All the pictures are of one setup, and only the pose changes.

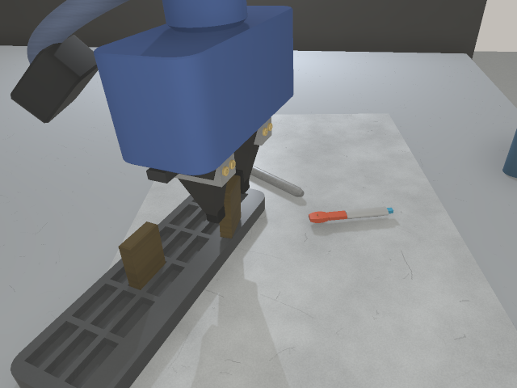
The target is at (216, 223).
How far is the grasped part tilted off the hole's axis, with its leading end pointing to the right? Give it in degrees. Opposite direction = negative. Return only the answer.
-2

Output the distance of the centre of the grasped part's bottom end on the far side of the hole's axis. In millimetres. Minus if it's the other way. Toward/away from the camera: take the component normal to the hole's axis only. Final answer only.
-8
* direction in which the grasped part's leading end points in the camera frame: [-0.01, 0.84, 0.54]

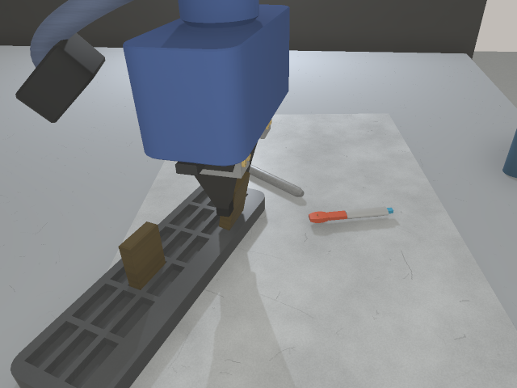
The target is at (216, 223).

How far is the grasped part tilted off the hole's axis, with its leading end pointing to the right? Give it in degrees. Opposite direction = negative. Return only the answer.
-10

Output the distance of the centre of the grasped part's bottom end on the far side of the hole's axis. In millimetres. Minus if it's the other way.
2
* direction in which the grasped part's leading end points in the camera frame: [-0.16, 0.77, 0.62]

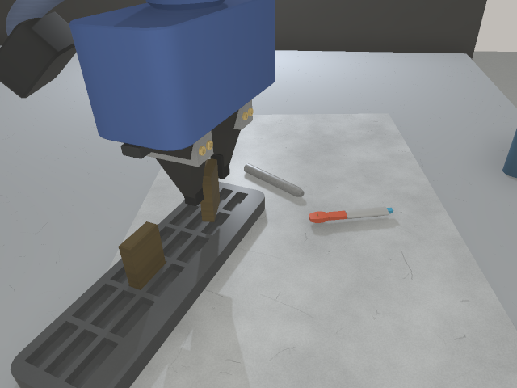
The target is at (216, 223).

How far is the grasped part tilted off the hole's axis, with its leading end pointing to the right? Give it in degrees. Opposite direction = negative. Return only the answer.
-1

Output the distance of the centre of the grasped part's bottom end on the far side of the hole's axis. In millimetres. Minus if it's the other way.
1
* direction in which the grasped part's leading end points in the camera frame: [0.00, 0.84, 0.54]
